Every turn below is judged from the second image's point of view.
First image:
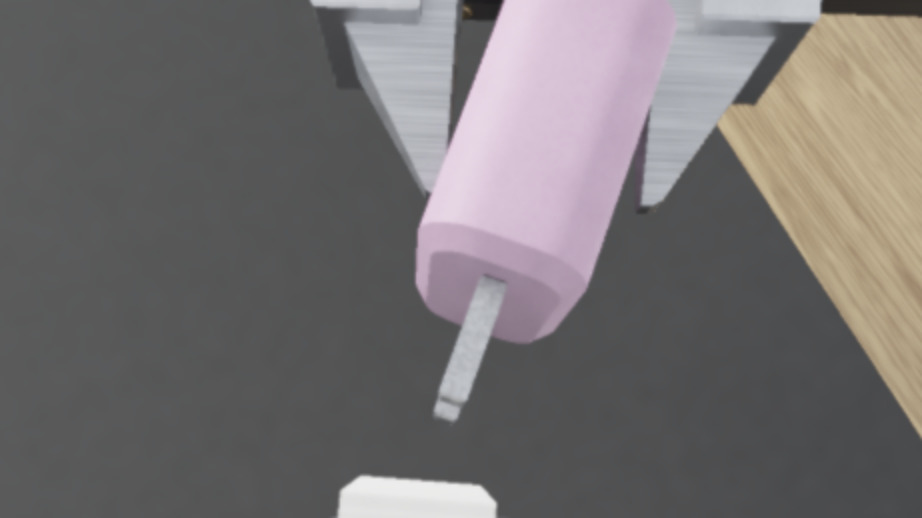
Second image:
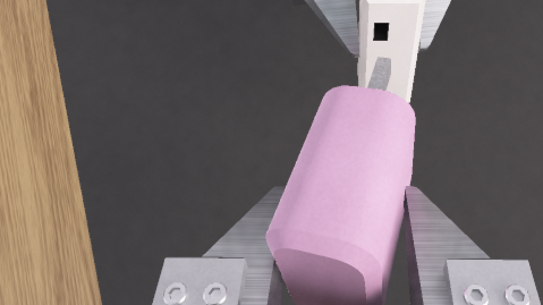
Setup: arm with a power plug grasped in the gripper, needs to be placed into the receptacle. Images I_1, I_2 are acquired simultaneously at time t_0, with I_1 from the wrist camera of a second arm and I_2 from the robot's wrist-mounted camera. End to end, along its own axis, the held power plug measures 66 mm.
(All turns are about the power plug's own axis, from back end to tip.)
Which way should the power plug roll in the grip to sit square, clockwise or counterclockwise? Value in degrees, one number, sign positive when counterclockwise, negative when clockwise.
-4
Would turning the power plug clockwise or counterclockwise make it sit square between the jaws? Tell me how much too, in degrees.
Clockwise, 4°
